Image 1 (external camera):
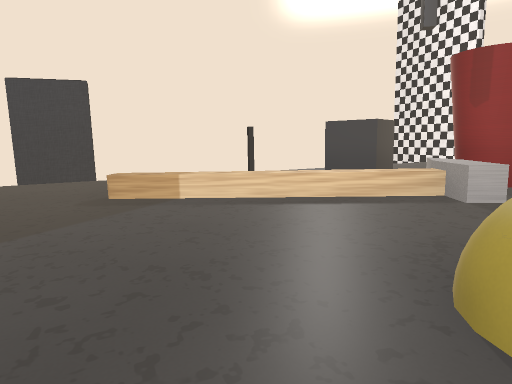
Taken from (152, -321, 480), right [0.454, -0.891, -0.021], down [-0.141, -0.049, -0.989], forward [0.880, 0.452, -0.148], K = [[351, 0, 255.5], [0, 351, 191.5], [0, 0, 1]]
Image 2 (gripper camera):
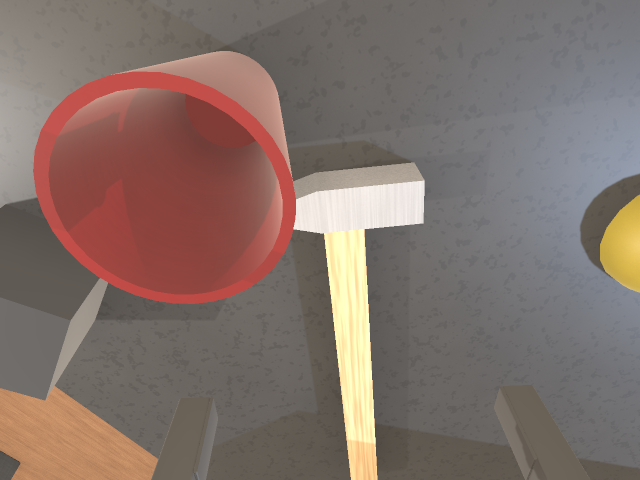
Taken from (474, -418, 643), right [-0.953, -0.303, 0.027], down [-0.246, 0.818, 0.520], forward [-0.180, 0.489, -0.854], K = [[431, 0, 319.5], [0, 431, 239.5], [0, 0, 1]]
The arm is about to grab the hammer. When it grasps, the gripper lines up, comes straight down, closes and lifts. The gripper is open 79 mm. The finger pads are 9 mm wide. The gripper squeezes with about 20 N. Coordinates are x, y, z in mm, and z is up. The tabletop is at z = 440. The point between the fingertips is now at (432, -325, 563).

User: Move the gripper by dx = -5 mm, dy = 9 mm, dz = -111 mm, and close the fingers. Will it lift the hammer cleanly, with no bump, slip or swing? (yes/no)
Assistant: yes

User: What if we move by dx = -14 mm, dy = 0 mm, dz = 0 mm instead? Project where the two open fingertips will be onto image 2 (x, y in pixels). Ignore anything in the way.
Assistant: (265, 416) and (539, 406)

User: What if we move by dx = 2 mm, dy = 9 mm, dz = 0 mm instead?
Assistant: (202, 426) and (474, 415)

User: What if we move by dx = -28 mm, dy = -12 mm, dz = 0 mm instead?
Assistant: (325, 398) and (606, 388)

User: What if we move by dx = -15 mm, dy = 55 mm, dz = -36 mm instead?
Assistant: (242, 424) and (430, 417)

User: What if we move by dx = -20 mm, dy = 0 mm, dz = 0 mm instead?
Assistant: (285, 420) and (557, 409)

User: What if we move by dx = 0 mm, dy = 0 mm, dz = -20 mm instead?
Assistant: (227, 353) and (472, 344)

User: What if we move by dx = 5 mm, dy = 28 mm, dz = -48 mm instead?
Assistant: (210, 348) and (405, 341)
